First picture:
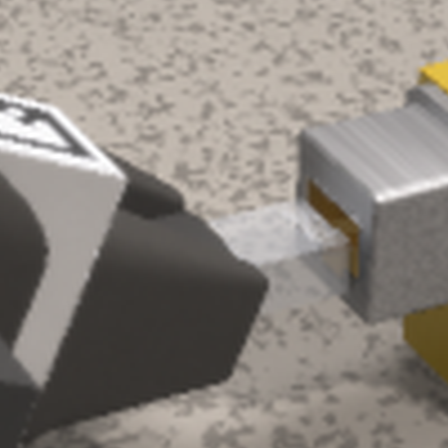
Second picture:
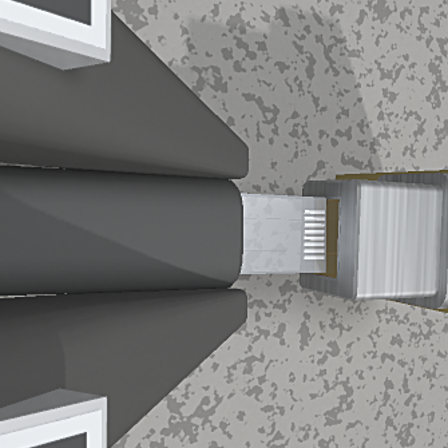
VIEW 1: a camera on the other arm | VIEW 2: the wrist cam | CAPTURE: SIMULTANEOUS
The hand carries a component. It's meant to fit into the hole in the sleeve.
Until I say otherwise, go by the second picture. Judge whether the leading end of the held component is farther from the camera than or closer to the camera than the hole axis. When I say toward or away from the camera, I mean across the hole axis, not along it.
Farther
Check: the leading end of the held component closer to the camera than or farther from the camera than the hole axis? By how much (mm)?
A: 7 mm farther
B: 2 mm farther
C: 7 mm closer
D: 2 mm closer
B
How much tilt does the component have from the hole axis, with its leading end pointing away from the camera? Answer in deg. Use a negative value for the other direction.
0
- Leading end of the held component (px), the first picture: [326, 243]
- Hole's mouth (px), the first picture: [332, 227]
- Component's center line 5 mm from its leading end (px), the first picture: [289, 253]
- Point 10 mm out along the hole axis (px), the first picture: [256, 246]
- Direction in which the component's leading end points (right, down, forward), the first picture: [0.91, -0.18, 0.37]
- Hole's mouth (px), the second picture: [326, 237]
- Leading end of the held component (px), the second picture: [316, 235]
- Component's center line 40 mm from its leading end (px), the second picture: [36, 231]
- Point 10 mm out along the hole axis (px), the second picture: [268, 237]
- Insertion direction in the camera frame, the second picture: [0.81, 0.01, 0.58]
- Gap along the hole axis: 0 mm
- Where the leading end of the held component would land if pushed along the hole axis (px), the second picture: [319, 235]
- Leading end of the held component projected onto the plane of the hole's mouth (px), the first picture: [330, 243]
